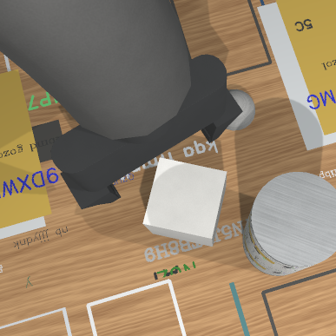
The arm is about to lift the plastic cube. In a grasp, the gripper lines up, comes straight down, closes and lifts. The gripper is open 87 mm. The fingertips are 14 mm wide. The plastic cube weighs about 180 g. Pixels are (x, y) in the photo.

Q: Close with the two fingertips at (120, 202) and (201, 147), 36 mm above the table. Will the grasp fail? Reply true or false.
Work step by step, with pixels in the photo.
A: Way in: clear.
The fingers overlap it by 23 mm from their tips.
They meet a corner or a slope.
That's too steep for friction to hold.
Answer: true
